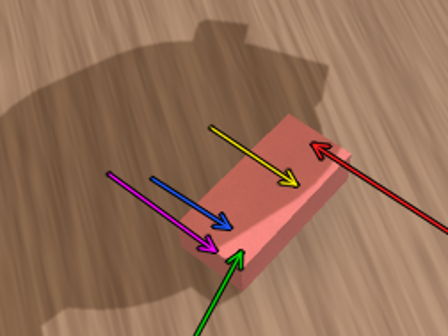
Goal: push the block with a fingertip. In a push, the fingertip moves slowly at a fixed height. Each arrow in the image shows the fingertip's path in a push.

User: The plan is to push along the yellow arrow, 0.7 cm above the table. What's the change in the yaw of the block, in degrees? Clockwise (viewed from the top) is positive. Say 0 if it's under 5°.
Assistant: 44
